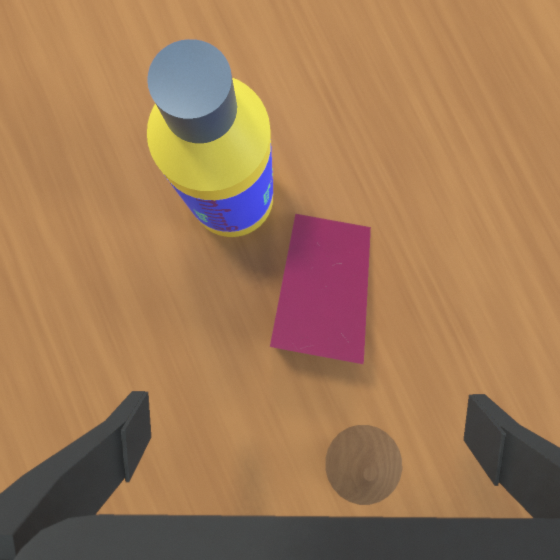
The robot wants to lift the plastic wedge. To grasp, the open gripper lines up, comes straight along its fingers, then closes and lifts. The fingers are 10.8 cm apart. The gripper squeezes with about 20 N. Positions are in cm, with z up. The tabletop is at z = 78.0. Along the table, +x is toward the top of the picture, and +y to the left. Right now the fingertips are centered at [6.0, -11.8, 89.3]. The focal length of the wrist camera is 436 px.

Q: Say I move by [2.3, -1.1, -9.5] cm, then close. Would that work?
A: Yes
